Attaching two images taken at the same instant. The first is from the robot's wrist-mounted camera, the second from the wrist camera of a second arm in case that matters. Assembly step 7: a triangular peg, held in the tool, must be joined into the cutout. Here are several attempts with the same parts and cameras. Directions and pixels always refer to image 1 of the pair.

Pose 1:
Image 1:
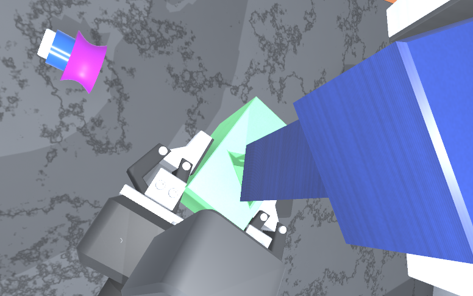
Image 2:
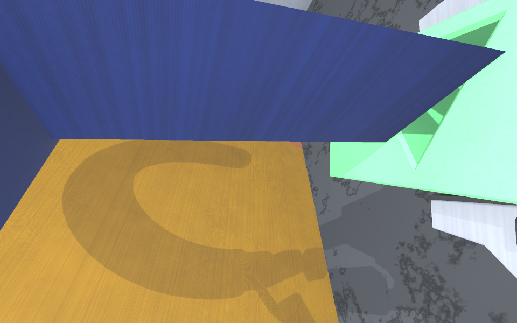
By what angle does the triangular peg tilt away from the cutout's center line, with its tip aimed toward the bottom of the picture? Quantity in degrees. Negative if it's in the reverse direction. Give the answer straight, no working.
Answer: 1
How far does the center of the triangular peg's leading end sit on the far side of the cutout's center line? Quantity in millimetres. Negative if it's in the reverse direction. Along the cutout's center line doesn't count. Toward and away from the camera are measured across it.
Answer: 1.8
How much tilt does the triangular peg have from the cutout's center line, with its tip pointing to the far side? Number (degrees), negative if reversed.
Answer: 1

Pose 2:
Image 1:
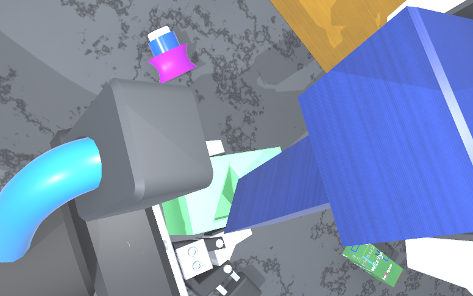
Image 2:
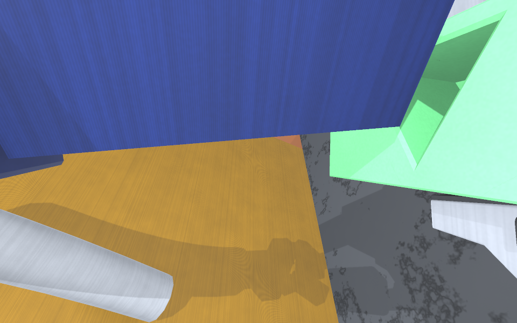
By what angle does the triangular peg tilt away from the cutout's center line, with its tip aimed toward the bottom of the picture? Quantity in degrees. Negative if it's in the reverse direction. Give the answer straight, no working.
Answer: 6
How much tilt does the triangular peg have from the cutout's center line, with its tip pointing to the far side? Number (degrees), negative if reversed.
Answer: -3
